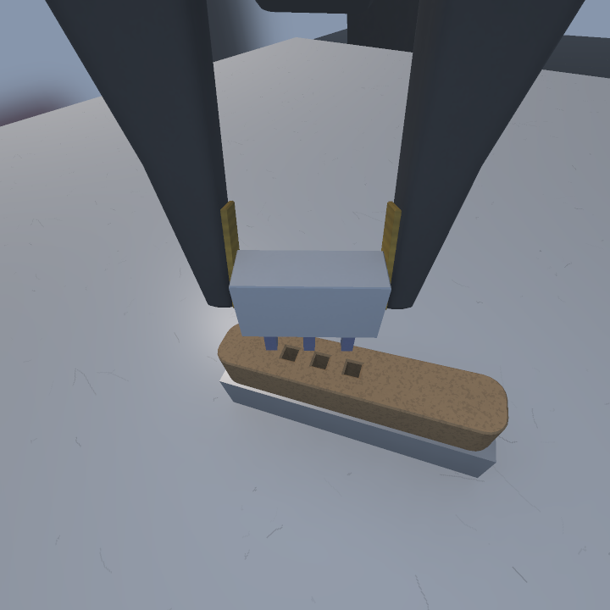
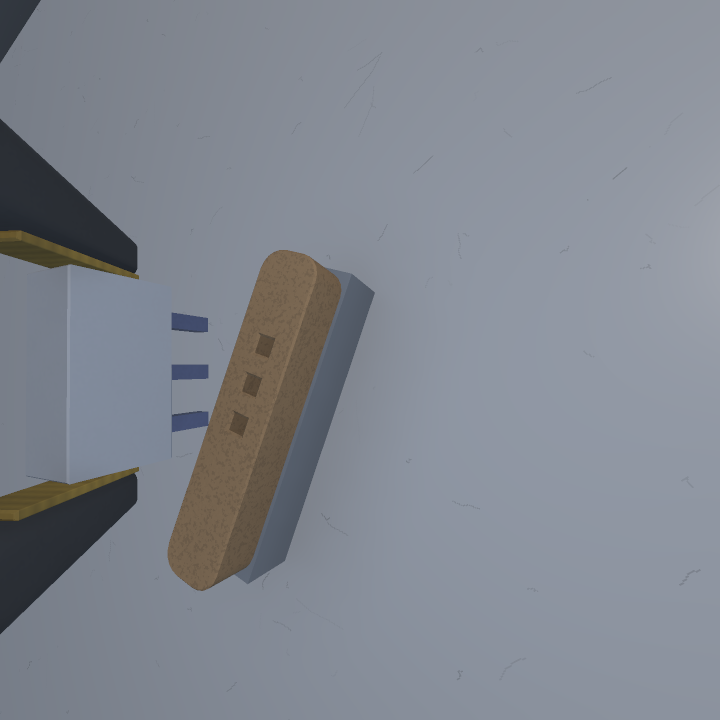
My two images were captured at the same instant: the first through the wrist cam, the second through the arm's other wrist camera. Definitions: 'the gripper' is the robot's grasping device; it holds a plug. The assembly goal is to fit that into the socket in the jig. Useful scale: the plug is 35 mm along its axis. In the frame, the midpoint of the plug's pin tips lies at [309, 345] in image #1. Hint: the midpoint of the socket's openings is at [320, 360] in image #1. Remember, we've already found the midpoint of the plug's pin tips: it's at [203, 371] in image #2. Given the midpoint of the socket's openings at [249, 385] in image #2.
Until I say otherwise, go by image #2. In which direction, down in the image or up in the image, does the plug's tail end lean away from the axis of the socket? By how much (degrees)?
Down, 6 degrees
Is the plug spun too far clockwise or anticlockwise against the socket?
anticlockwise
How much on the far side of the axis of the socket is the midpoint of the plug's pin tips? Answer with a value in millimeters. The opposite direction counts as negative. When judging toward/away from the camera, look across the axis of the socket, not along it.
3.4
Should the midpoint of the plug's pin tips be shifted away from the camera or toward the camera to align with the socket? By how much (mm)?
Toward, 3.4 mm
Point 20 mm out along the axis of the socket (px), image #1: [315, 327]
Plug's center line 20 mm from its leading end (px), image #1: [309, 306]
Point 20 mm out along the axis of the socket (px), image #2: [195, 380]
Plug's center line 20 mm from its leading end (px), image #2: [127, 372]
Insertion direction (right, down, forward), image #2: [0.39, 0.13, 0.91]
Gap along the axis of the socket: 14.8 mm
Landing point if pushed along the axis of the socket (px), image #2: [241, 376]
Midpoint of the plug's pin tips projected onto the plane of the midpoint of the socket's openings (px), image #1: [313, 368]
